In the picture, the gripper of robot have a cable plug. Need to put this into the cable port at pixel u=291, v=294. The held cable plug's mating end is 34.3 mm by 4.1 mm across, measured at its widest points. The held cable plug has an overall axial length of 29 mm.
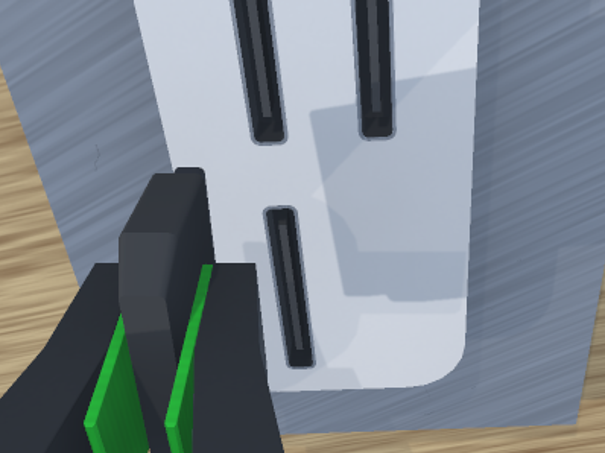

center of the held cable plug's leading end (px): [203, 275]
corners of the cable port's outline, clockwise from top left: [265, 209], [293, 207], [313, 366], [289, 367]
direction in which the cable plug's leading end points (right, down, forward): [0.02, -0.60, 0.80]
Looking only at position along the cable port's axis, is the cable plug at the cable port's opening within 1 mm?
no
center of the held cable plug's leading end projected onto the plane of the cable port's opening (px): [217, 218]
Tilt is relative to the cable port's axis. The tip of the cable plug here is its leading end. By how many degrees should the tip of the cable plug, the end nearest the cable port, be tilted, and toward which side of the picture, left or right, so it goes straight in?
3° to the left
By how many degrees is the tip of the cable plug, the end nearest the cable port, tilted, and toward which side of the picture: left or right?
3° to the right
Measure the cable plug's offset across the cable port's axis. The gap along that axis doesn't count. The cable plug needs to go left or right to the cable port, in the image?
Right
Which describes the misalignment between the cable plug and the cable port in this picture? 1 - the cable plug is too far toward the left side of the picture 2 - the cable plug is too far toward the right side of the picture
1
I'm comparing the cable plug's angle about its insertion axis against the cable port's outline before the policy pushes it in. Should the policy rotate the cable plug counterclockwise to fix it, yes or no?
Yes.
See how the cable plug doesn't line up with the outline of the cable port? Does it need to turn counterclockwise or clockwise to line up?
counterclockwise
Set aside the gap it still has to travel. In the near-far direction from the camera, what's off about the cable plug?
It's too near the camera.
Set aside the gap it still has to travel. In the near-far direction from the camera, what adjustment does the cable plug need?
Move it farther from the camera.
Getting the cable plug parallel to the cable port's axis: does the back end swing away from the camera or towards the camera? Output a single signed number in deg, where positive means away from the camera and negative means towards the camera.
+6
